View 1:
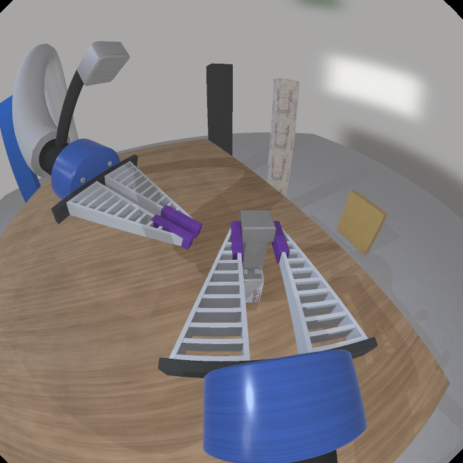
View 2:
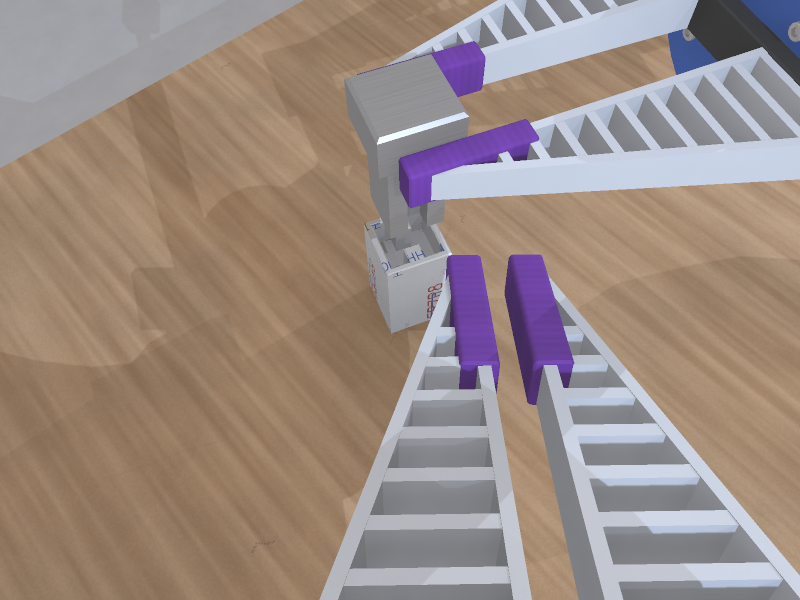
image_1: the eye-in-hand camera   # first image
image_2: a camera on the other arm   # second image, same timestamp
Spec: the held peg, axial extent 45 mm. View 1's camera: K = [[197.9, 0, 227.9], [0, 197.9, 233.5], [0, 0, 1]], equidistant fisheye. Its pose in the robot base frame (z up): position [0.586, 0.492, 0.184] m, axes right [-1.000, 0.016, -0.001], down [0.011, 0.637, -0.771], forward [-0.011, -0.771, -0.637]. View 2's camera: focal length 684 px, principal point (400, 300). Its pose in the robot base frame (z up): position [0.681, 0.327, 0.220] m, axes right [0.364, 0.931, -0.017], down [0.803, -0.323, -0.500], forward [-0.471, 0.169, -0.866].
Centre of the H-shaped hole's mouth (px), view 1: (251, 271)
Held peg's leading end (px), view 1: (252, 260)
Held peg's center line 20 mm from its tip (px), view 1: (254, 243)
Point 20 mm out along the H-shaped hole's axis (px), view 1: (253, 256)
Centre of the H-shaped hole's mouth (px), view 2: (407, 237)
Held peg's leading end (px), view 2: (406, 208)
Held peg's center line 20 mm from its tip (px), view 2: (406, 164)
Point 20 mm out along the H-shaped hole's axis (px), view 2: (406, 198)
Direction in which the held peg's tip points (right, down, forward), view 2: [0.02, 0.50, 0.87]
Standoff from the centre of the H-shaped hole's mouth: 15.3 mm
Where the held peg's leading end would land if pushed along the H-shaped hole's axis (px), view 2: (407, 237)
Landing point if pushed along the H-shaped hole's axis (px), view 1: (251, 271)

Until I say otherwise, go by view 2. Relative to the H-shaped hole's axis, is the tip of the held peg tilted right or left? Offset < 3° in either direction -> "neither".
neither

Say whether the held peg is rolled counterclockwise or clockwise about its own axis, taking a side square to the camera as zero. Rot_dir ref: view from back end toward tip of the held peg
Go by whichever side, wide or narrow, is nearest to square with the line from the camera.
Counterclockwise

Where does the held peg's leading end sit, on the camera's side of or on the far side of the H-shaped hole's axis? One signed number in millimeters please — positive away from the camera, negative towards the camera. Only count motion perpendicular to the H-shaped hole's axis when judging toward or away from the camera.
-0.1

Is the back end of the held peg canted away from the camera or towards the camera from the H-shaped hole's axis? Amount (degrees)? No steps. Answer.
0°
